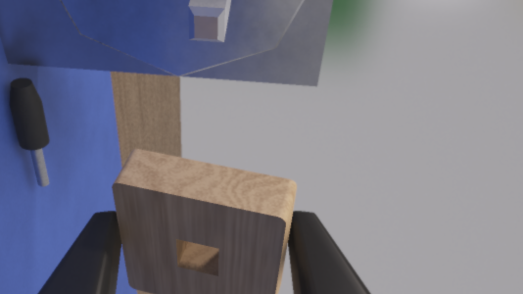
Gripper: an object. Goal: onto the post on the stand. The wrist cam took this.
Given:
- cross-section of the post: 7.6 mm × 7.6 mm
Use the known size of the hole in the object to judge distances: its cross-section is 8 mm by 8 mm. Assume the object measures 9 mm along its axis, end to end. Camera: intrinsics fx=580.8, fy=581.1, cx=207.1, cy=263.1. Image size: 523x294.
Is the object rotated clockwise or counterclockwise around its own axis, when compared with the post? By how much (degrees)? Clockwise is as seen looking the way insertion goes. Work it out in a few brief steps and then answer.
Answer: Across its leading end, its midline runs from [138, 206] to [288, 238]
Matched to the post, that would run from [138, 205] to [288, 239]
So it's rolled about 1° counterclockwise
So: 1° counterclockwise

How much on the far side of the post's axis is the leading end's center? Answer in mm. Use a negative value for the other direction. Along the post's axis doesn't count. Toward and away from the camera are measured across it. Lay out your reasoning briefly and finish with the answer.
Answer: Leading end at [211, 222], post at [206, 27]
Gap along the axis ≈ 37.1 mm
Pushed straight on, it lands at [228, 105]
Its miss has a component of 72.4 px away from the camera
Scale that way ≈ 3.99 px/mm
Offset = 72.4 / 3.99 = 18.1 mm
So: 18.1

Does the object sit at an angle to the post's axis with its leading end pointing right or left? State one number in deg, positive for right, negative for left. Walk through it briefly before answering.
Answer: Leading end at [211, 222]
10 mm back along its center line: [196, 260]
If it were straight, that would be at [206, 261]
The difference has a component of 9.5 px left
At about 5.44 px/mm, that's 9.5 / 5.44 = 1.7 mm
Its rear end leans asin(1.7 / 10) = 10° that way, so its leading end points right
So: 10

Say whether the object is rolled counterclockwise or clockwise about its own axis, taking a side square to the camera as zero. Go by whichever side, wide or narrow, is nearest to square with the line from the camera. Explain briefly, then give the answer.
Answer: Across its leading end, its midline runs from [138, 206] to [288, 238]
Square to the camera, that would run from [139, 193] to [284, 250]
So it's rolled about 14° counterclockwise
So: counterclockwise

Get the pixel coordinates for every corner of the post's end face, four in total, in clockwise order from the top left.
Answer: [194, 15], [218, 17], [217, 39], [194, 37]

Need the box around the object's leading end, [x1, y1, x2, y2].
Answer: [131, 146, 298, 286]

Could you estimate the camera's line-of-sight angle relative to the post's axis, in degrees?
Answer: 30

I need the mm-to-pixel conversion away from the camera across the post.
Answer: 4.5

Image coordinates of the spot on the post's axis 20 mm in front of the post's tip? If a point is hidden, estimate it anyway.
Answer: [194, 83]

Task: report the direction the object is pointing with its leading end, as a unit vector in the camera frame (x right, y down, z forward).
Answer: [0.28, -0.75, 0.60]

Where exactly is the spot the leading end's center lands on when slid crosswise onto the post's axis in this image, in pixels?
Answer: [181, 142]
